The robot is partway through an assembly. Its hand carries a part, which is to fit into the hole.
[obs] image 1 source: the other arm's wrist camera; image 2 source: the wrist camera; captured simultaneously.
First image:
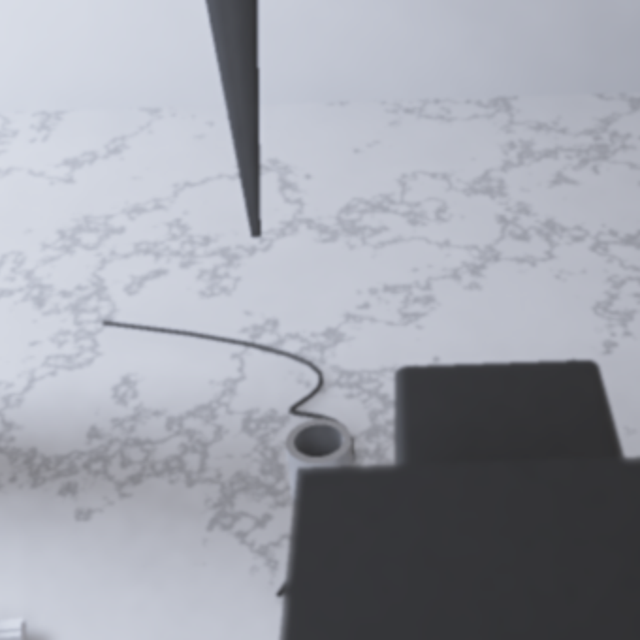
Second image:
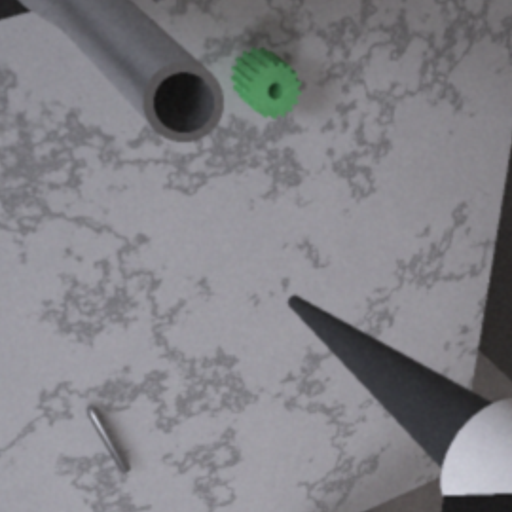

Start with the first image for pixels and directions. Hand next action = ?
Tilt the part's back end 12° toward the camera, pivoting on its tip. Shift the part 9.5 mm right and 4.9 mm away from the camera. Then slide it straight in.
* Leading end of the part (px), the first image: (256, 236)
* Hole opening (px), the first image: (318, 440)
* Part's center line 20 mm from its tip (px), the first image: (246, 144)
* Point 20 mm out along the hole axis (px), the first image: (312, 378)
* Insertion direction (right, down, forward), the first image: [0.03, 0.83, 0.56]
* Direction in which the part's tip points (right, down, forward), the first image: [0.05, 0.93, 0.37]
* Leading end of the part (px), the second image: (294, 301)
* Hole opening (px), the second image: (184, 103)
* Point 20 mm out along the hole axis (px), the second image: (226, 144)
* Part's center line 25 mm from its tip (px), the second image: (370, 360)
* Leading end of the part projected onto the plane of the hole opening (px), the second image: (145, 137)
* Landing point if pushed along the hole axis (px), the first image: (282, 458)

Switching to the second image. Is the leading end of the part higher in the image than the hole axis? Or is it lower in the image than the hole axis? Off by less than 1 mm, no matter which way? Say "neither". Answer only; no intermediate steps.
Lower

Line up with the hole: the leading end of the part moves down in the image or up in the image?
Up

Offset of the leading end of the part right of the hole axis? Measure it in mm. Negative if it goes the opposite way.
-9.9

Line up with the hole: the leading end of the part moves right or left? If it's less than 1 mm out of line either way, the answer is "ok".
Right
